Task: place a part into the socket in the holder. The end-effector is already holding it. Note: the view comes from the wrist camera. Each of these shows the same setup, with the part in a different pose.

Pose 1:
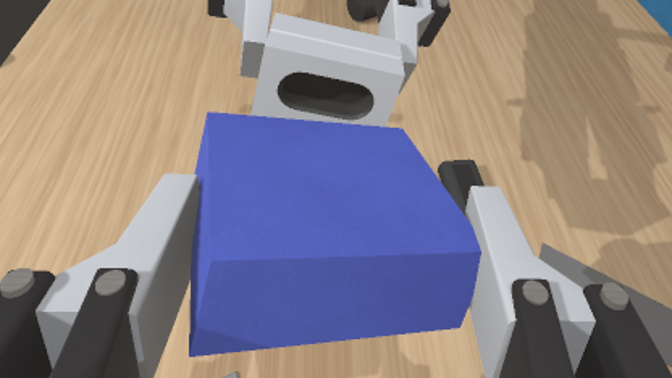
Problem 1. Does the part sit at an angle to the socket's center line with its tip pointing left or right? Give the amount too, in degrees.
left, 15.1 degrees
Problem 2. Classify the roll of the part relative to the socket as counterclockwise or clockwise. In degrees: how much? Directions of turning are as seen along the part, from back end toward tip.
clockwise, 2.1 degrees
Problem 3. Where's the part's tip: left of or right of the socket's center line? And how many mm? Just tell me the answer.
left, 6.9 mm
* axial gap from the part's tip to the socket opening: 13.8 mm

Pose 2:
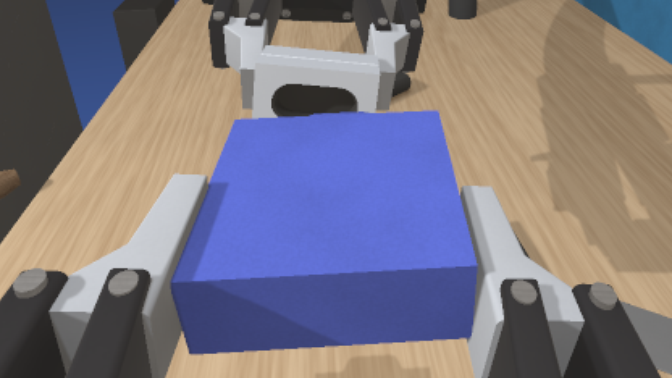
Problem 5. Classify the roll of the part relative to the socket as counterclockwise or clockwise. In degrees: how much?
counterclockwise, 8.6 degrees
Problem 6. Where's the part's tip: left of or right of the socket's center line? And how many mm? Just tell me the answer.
right, 9.6 mm
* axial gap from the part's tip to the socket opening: 29.5 mm

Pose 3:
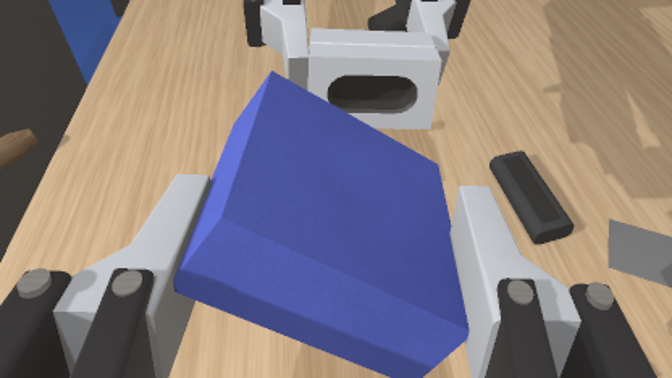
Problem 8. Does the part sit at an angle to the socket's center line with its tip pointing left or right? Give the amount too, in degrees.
right, 3.4 degrees
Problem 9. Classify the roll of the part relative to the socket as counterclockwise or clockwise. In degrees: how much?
clockwise, 30.5 degrees
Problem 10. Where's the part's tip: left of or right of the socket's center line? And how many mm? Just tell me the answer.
left, 11.6 mm
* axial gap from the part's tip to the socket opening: 19.7 mm

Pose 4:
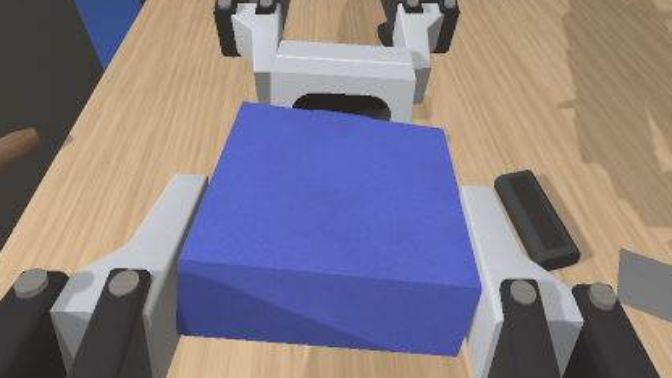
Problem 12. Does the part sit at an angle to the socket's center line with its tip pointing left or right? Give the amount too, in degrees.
0.0 degrees
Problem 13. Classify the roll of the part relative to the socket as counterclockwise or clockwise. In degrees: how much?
clockwise, 5.8 degrees
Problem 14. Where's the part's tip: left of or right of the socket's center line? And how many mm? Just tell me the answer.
0.0 mm
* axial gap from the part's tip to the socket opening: 7.1 mm

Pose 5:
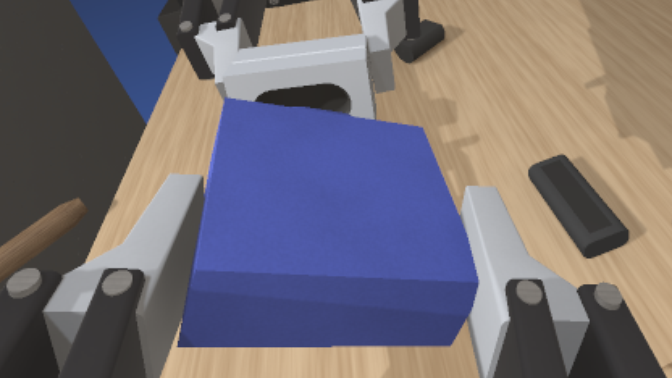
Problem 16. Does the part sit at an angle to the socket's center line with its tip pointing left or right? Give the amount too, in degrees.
left, 10.4 degrees
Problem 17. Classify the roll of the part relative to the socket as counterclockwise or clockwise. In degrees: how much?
clockwise, 24.5 degrees
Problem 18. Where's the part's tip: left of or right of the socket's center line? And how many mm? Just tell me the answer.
right, 6.0 mm
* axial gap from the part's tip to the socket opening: 8.5 mm

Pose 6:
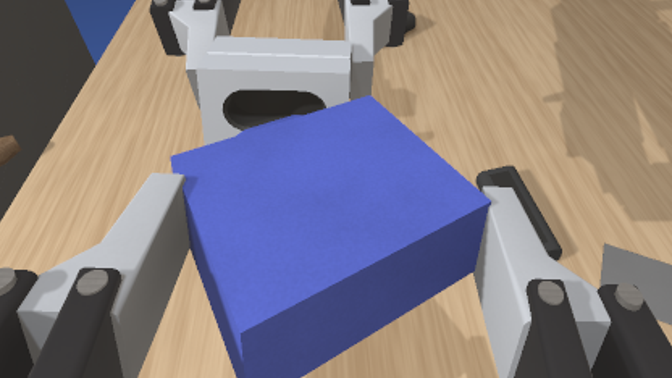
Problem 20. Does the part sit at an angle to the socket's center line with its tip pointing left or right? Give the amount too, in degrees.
left, 29.9 degrees
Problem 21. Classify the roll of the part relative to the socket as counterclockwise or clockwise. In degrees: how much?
counterclockwise, 0.5 degrees
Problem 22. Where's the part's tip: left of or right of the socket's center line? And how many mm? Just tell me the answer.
right, 1.0 mm
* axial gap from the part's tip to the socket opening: 7.9 mm

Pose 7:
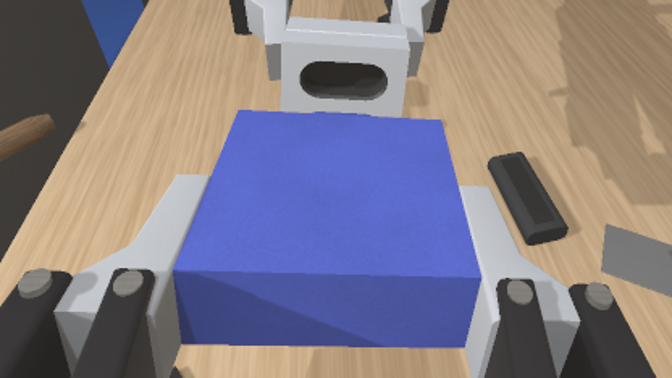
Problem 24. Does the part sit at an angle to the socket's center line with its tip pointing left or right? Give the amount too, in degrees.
0.0 degrees
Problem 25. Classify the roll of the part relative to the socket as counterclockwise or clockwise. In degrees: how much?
0.0 degrees
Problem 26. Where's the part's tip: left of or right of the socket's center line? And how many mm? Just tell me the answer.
0.0 mm
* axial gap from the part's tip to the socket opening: 28.1 mm

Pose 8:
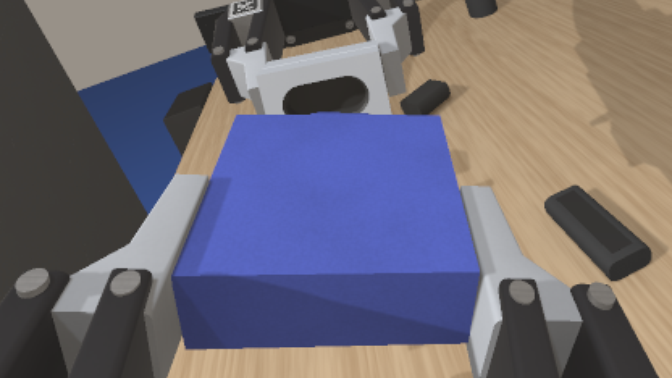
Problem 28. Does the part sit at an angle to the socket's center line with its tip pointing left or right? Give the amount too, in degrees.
left, 2.4 degrees
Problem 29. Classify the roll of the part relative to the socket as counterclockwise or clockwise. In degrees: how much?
clockwise, 12.4 degrees
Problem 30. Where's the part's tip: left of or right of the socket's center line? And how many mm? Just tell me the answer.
right, 6.4 mm
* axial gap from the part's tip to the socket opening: 28.0 mm
